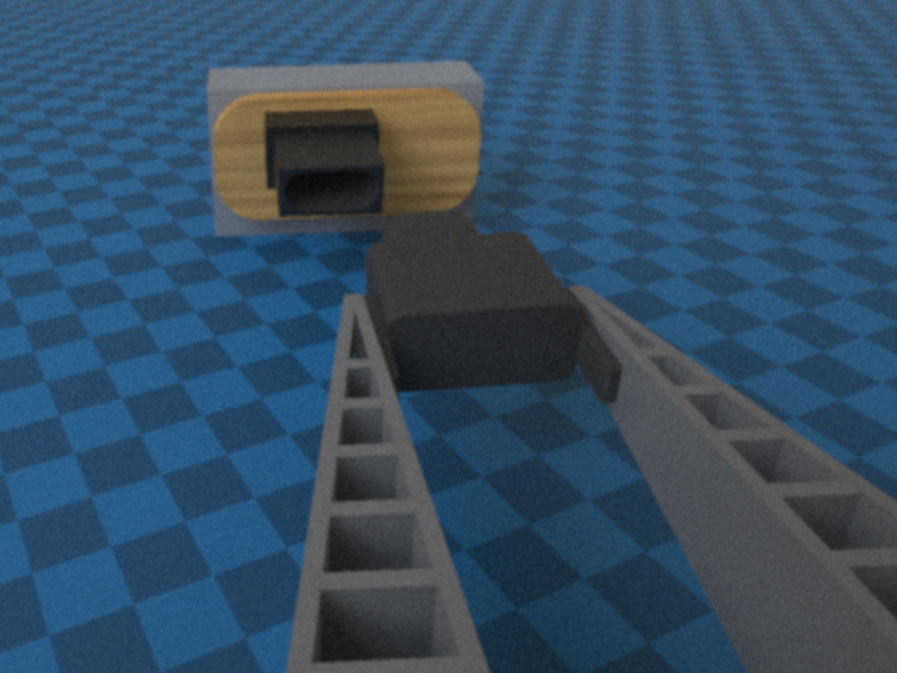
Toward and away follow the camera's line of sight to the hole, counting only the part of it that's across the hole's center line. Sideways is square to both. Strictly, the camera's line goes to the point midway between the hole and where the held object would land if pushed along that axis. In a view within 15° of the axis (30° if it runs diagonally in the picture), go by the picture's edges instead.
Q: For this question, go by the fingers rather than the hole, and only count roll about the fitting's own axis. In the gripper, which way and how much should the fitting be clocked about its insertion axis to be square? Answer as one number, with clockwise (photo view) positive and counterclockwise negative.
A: 2°
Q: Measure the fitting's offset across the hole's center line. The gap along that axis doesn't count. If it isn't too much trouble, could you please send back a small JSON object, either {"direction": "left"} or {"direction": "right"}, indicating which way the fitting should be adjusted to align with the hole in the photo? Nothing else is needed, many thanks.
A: {"direction": "left"}
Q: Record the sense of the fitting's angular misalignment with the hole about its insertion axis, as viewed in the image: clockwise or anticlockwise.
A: anticlockwise
